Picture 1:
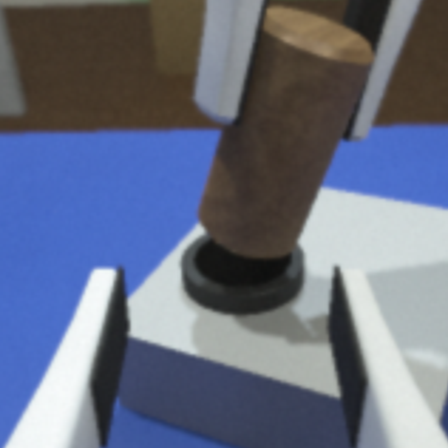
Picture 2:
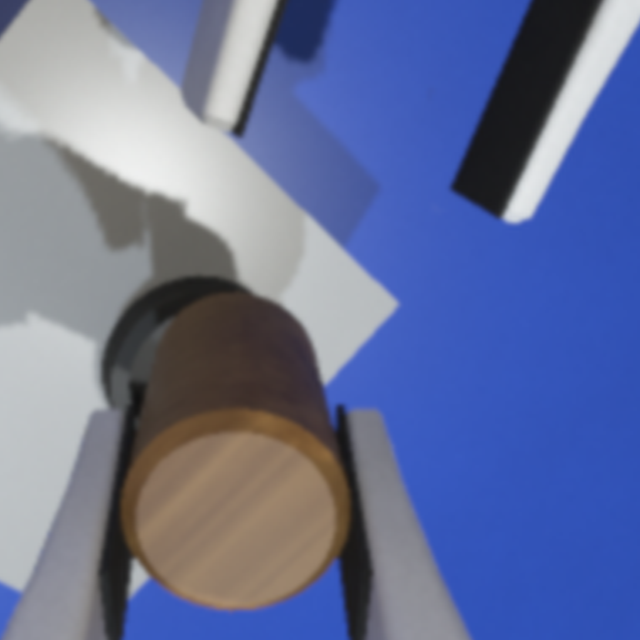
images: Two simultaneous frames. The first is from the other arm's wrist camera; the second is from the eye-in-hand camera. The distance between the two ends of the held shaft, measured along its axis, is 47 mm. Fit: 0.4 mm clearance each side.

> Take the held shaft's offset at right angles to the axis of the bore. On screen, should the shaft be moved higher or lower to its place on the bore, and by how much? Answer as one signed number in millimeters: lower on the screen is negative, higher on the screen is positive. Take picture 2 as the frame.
-7.4 mm
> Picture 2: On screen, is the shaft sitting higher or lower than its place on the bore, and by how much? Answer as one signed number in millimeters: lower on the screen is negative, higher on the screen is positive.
+7.4 mm
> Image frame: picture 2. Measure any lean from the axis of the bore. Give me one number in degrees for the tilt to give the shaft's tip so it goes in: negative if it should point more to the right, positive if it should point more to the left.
+18°
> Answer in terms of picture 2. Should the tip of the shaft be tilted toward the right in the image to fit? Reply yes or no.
no
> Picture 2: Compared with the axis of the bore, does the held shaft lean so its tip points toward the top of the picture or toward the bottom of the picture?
Down
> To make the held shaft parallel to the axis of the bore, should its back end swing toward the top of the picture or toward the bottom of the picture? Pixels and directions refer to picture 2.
Down
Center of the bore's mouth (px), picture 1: (242, 257)
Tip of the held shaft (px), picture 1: (245, 231)
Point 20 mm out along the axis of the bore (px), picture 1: (239, 186)
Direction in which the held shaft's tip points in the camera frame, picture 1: [-0.28, 0.78, 0.57]
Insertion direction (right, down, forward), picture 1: [0.04, 0.79, 0.61]
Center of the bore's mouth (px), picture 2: (203, 379)
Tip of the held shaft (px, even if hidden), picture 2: (235, 367)
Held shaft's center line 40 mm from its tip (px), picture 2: (235, 492)
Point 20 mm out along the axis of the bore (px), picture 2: (242, 436)
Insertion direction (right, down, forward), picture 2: [-0.31, -0.47, 0.83]
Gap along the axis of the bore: 12.3 mm
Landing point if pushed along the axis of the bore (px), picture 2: (212, 336)
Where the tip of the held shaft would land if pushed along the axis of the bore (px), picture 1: (247, 274)
